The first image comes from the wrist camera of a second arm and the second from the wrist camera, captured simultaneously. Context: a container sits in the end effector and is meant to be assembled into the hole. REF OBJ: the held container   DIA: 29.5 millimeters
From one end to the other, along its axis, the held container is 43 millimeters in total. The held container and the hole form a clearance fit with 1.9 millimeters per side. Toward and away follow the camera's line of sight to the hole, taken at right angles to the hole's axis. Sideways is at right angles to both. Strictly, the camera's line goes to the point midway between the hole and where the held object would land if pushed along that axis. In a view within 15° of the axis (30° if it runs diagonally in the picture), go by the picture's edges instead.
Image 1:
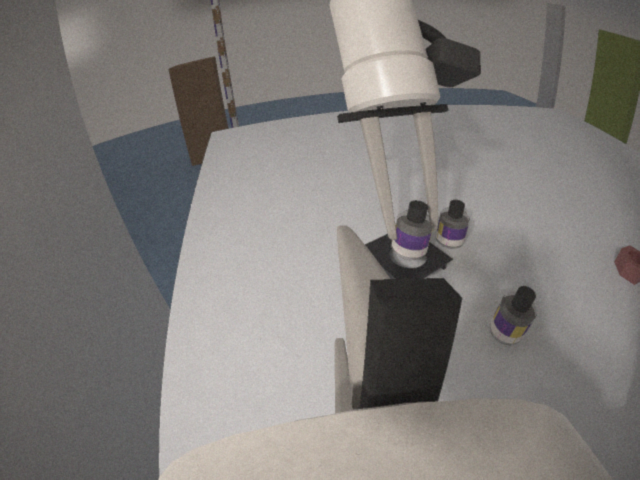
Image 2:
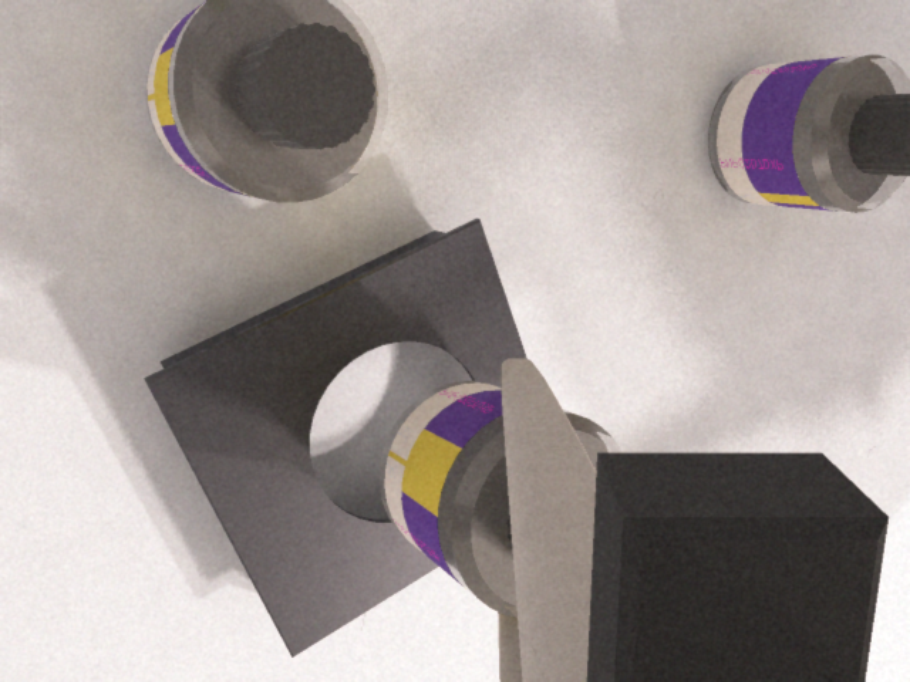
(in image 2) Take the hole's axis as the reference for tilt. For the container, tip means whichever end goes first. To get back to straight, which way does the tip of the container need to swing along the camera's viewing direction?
Toward the camera

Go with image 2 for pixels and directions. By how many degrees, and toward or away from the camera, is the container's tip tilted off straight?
4 degrees, away from the camera.

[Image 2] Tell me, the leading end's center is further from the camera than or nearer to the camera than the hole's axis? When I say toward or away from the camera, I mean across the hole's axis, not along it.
Further

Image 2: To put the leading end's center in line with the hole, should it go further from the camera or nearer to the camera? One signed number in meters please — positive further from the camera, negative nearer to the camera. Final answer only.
-0.007

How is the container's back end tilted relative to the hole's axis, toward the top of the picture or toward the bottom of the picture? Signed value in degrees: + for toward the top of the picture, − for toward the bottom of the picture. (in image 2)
3

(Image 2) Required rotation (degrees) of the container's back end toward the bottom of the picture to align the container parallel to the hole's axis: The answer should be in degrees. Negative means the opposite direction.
3
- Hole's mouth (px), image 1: (408, 254)
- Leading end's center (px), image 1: (408, 250)
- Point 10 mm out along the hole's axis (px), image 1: (409, 245)
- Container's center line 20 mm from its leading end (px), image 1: (413, 230)
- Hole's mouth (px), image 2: (401, 433)
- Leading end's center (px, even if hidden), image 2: (456, 465)
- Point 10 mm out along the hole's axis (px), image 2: (424, 451)
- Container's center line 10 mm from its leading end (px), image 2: (483, 480)
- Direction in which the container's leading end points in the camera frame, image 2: [-0.42, -0.11, 0.90]
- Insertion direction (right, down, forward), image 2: [-0.44, -0.20, 0.88]
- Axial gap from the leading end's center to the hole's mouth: 0.010 m
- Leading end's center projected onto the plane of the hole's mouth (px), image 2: (431, 446)
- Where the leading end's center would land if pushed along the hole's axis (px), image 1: (407, 259)

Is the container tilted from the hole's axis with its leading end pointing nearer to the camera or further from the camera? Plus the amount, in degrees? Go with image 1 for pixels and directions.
Nearer, 3°

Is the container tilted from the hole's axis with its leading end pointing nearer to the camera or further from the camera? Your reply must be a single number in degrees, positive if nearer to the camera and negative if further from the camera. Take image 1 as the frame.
3
